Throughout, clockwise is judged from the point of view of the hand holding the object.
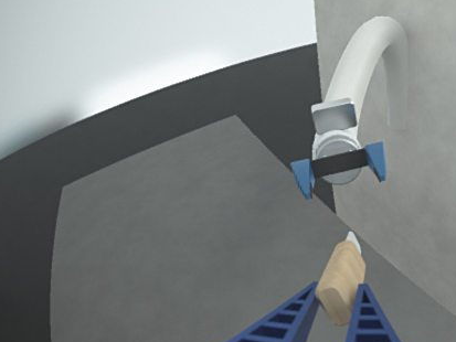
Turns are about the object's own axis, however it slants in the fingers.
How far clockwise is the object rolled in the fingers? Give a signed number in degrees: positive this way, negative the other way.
-25
